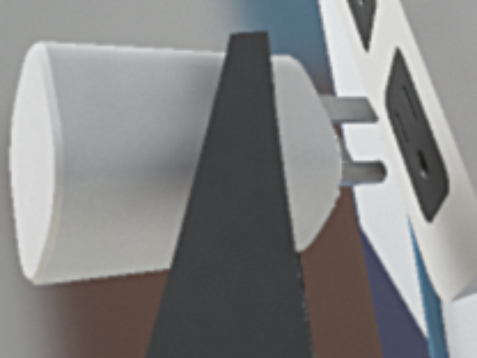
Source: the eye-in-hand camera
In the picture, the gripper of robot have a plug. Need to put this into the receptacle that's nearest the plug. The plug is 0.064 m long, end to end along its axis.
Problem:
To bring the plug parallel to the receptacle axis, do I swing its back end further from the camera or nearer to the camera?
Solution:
Further
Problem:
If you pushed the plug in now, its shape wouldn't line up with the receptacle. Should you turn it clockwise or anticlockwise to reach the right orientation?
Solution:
Turn it clockwise.
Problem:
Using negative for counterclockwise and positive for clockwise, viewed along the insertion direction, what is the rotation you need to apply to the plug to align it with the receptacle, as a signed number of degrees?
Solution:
+15.2°
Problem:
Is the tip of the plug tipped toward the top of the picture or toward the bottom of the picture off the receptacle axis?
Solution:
Down
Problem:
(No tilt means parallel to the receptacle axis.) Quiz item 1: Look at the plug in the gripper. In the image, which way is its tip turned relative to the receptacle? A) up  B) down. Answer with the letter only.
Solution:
B
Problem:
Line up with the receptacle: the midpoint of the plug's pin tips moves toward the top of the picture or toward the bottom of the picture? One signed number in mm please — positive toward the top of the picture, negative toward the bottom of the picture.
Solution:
0
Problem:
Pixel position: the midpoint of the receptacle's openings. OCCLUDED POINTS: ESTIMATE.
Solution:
[412, 138]
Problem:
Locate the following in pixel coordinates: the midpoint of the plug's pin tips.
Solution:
[370, 149]
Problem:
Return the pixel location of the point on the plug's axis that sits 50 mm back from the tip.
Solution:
[123, 157]
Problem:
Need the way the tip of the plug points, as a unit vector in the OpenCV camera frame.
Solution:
[0.81, 0.05, 0.58]
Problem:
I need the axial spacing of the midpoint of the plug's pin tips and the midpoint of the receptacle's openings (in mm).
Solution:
9 mm
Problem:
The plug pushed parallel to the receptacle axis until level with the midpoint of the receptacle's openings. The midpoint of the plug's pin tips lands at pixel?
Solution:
[412, 138]
